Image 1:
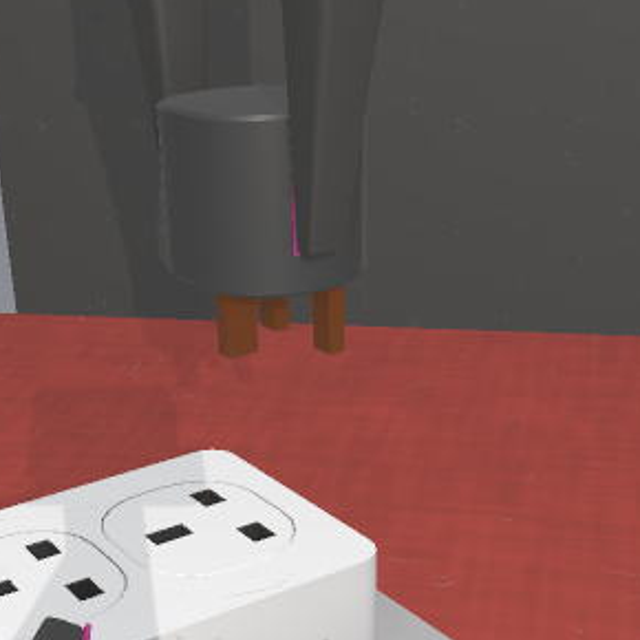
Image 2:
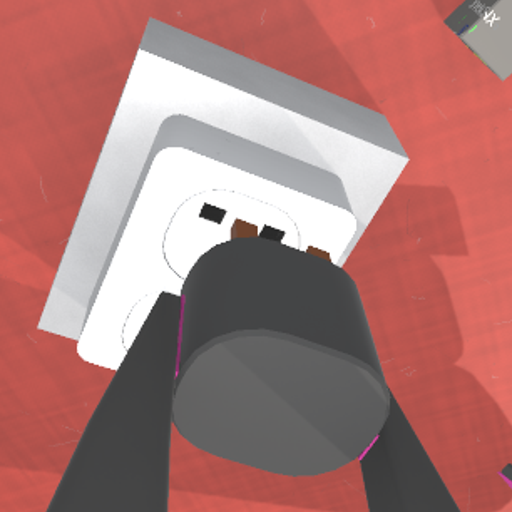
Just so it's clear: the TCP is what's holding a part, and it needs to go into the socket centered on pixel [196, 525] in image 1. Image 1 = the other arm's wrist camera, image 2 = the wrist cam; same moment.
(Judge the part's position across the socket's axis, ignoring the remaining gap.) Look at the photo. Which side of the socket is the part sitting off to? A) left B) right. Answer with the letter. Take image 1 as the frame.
B

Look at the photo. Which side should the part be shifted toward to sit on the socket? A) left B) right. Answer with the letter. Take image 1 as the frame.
A

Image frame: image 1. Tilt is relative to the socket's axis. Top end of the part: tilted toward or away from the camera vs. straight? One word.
away

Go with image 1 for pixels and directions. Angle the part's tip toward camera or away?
away

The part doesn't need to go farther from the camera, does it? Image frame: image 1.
No, it doesn't.

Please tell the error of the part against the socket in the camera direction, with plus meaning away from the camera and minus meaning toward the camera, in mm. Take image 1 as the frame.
+10.2 mm

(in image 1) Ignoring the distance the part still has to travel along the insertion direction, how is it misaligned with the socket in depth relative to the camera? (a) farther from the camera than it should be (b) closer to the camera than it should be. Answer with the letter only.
a
